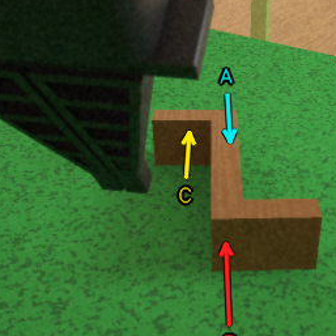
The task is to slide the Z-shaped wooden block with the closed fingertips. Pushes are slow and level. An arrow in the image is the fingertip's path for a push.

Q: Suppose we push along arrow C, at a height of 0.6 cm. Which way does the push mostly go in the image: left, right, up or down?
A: up

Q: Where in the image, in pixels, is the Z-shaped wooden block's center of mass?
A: (225, 179)

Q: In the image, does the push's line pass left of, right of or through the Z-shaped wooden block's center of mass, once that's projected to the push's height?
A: Left of it

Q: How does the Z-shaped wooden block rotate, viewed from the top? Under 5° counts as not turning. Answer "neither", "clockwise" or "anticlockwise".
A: clockwise
